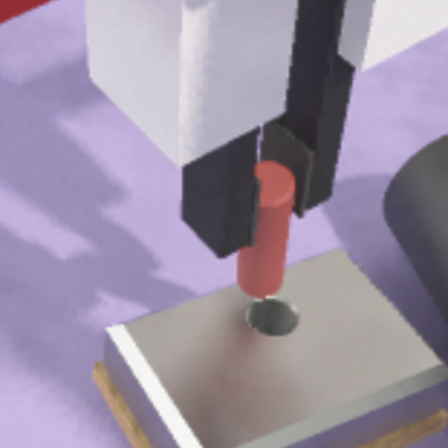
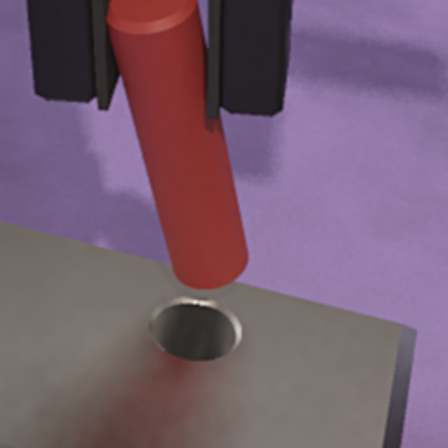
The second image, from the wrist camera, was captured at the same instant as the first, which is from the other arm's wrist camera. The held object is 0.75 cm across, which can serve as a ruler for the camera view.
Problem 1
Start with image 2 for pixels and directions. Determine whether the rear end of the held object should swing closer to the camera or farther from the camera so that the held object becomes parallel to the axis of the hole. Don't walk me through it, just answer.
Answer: farther
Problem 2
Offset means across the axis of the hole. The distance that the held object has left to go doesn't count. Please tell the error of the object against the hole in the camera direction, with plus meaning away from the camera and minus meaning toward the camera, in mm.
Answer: +4.7 mm
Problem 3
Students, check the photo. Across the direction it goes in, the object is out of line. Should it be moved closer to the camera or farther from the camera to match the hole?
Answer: Closer
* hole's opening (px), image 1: (272, 315)
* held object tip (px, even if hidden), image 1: (259, 279)
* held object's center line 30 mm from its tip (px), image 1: (267, 188)
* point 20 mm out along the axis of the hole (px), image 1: (293, 230)
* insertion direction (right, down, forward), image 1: [-0.03, 0.73, 0.69]
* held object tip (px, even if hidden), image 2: (211, 264)
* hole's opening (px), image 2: (195, 328)
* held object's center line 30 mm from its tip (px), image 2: (154, 19)
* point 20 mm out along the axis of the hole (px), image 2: (226, 160)
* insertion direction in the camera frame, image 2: [-0.19, 0.82, 0.54]
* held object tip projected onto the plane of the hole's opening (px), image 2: (205, 296)
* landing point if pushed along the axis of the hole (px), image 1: (256, 295)
